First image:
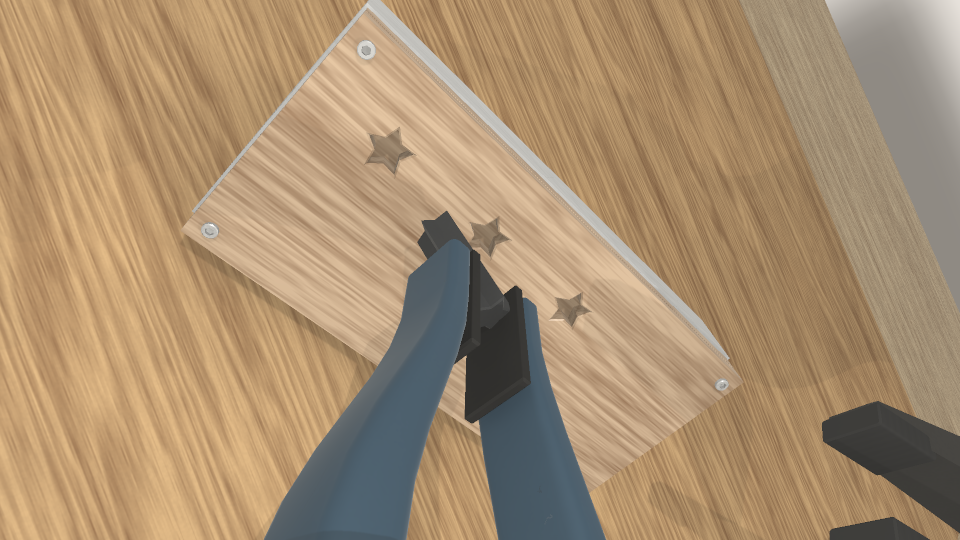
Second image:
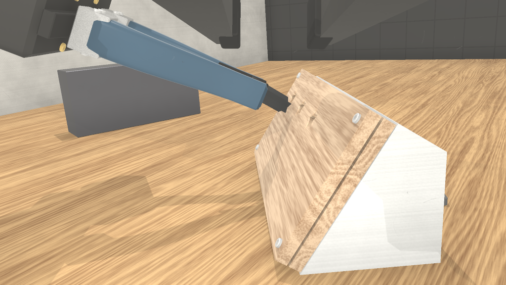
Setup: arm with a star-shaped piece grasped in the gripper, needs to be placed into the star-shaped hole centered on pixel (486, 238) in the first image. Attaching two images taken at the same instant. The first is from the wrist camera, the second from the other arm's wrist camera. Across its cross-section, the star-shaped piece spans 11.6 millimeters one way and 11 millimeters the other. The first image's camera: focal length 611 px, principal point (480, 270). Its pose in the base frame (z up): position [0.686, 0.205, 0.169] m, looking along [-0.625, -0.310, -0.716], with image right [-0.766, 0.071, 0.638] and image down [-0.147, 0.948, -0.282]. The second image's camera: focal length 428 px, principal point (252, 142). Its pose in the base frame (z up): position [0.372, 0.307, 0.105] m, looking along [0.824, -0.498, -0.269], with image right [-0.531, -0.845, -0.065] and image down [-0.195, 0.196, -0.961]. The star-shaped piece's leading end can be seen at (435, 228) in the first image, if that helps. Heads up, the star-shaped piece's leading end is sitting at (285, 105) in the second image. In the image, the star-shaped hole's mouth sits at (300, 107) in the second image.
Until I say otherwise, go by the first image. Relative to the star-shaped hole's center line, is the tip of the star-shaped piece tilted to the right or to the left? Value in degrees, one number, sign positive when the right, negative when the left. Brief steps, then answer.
Tip at (435, 228)
30 mm back along its center line: (486, 308)
If it were straight, that would be at (439, 286)
The difference has a component of 43.8 px to the right
At about 4.48 px/mm, that's 43.8 / 4.48 = 9.8 mm
Its back end leans asin(9.8 / 30) = 19° that way, so its tip points to the left
Final answer: -19
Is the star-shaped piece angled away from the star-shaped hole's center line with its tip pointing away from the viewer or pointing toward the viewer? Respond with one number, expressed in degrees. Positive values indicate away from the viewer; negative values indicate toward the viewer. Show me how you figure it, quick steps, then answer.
Tip at (435, 228)
30 mm back along its center line: (486, 308)
If it were straight, that would be at (439, 286)
The difference has a component of 36.5 px away from the viewer
At about 3.81 px/mm, that's 36.5 / 3.81 = 9.6 mm
Its back end leans asin(9.6 / 30) = 19° that way, so its tip points toward the viewer
Final answer: -19
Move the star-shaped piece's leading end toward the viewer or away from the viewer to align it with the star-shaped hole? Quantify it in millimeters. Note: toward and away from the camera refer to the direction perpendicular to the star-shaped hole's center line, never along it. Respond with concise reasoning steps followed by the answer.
The first image: tip at (435, 228), star-shaped hole at (486, 238)
The second image: tip at (285, 105), star-shaped hole at (300, 107)
Let g be the gap along the axis, d the offset away from the first image's camera, and s the offset to the right in the first image
s ≈ -13.1 mm
In the first image it looks -5.4 mm out along the axis: 0.45 g + 0.89 d + 0.08 s = -5.4
In the second image it looks 9.5 mm out along the axis: 0.97 g - 0.17 d - 0.16 s = 9.5
Solving: g = 6.2 mm, d = -8.0 mm
Final answer: 8.0 mm away
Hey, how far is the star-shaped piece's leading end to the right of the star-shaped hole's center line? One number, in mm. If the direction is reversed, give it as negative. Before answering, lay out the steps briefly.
Tip at (435, 228), star-shaped hole at (486, 238)
Gap along the axis ≈ 6.2 mm
Pushed straight in, it lands at (435, 218)
Its miss has a component of 48.3 px to the left
Scale that way ≈ 3.68 px/mm
Offset = 48.3 / 3.68 = 13.1 mm
Final answer: -13.1
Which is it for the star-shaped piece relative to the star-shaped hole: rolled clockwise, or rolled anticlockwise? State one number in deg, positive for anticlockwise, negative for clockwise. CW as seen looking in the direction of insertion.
1
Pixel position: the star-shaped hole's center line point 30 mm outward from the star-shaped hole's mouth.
(499, 294)
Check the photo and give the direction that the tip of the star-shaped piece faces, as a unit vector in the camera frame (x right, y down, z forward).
[-0.43, -0.66, 0.61]
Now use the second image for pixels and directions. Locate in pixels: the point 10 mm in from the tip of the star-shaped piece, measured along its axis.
(274, 99)
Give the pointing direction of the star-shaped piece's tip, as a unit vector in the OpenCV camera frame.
[0.72, 0.33, 0.60]
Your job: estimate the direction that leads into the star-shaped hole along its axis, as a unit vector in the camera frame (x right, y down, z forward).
[0.87, 0.46, 0.17]
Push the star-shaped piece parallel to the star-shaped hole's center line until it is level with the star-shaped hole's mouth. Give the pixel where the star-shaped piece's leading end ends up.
(293, 110)
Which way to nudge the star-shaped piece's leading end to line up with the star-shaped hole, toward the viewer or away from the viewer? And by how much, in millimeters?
14.9 mm toward
